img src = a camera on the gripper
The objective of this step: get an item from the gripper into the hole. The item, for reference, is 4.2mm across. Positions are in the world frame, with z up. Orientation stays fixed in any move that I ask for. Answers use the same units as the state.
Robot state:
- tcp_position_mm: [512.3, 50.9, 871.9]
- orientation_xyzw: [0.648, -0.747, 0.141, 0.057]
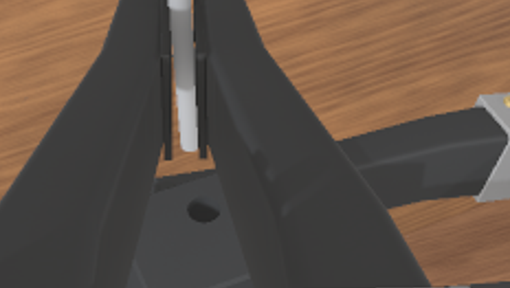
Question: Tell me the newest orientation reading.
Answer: [0.648, -0.747, 0.141, 0.057]
